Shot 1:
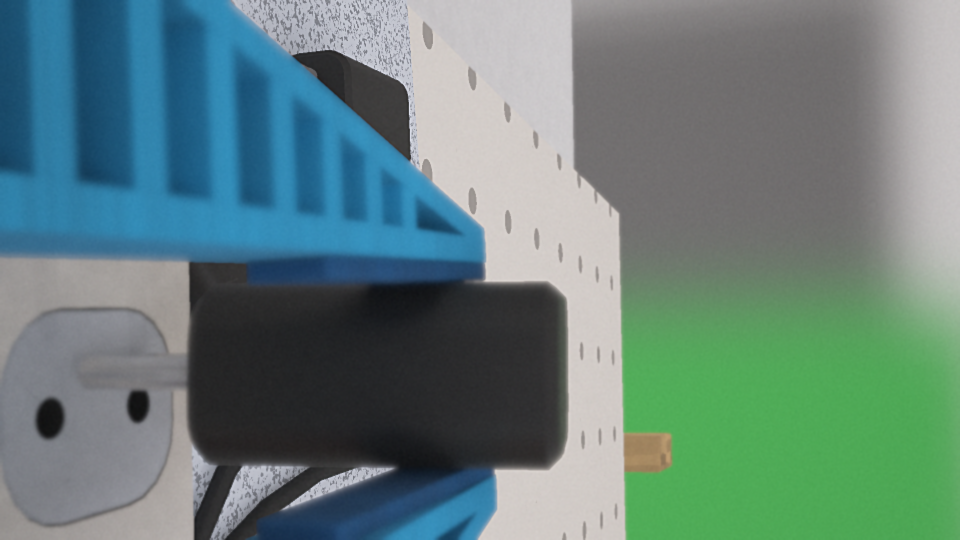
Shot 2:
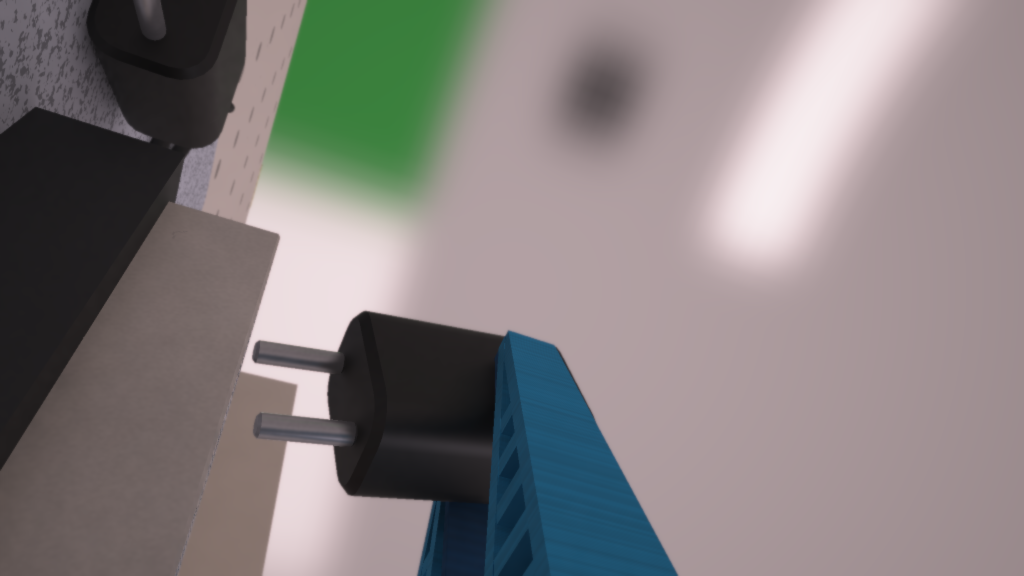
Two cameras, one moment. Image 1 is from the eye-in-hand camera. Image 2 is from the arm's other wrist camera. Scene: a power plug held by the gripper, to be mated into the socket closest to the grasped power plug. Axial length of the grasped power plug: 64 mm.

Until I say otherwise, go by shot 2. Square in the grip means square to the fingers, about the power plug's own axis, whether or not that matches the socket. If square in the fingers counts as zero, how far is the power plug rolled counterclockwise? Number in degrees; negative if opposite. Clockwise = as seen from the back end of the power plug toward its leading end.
-1
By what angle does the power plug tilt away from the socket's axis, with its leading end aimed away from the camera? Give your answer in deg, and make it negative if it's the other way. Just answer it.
-9
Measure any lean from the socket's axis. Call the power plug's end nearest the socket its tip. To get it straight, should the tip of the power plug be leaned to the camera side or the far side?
Lean it 9° to the far side.
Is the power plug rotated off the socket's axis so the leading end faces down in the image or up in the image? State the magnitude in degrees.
down, 6°
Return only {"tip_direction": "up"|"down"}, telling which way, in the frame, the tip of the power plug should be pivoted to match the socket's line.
{"tip_direction": "up"}
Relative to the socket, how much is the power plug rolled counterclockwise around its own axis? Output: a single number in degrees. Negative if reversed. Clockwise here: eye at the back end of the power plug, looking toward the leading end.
-1
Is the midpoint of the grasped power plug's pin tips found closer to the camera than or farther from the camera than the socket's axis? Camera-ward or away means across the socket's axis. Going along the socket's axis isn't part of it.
closer
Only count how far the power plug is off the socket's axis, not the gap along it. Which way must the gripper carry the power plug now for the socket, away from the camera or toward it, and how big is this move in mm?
Away from the camera, 3.5 mm.
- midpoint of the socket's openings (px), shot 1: (97, 411)
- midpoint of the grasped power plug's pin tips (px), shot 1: (117, 370)
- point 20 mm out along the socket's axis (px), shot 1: (218, 411)
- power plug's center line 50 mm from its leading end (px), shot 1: (463, 371)
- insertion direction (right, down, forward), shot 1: [-0.95, 0.04, 0.30]
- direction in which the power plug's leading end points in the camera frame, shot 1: [-0.99, 0.01, 0.12]
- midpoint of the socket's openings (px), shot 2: (228, 407)
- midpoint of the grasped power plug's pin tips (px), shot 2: (255, 385)
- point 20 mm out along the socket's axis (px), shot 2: (339, 431)
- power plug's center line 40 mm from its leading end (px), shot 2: (458, 411)
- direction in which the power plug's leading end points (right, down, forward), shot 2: [-0.86, -0.19, -0.47]
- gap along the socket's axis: 3.2 mm
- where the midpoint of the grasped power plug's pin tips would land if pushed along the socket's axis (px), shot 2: (236, 381)
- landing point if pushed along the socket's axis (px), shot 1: (99, 370)
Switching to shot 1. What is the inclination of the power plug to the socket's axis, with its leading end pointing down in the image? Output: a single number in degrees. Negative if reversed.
-1
